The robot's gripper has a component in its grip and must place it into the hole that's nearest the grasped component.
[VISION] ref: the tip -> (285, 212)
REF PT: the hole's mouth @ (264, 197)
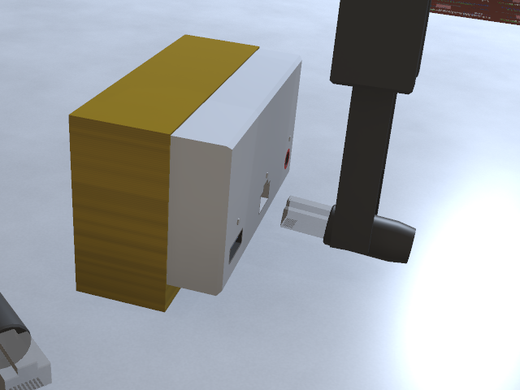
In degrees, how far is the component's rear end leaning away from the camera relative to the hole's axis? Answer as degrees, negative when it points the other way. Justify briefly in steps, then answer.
If it were straight, the component would be seen about 81° from end-on
It's seen about 83° from end-on
Its rear end leans 83 - 81 = 2° further from the camera, so its tip points nearer to the camera
Answer: 2
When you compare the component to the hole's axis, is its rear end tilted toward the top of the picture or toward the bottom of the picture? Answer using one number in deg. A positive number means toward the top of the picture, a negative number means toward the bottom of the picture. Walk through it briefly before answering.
Tip at (285, 212)
30 mm back along its center line: (371, 235)
If it were straight, that would be at (373, 230)
The difference has a component of 5.2 px toward the bottom of the picture
At about 3.01 px/mm, that's 5.2 / 3.01 = 1.7 mm
Its rear end leans asin(1.7 / 30) = 3° that way, so its tip points toward the top of the picture
Answer: -3
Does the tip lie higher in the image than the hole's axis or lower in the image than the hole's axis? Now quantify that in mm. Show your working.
Tip at (285, 212), hole at (264, 197)
Gap along the axis ≈ 7.8 mm
Pushed straight in, it lands at (263, 207)
Its miss has a component of 10.5 px toward the bottom of the picture
Scale that way ≈ 2.94 px/mm
Offset = 10.5 / 2.94 = 3.6 mm
Answer: 3.6 mm lower
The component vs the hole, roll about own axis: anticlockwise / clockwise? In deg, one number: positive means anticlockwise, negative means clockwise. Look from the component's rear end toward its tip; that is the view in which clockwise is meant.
-9
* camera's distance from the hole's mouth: 24.4 cm
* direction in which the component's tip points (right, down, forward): [-0.95, -0.25, 0.17]
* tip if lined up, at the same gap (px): (286, 201)
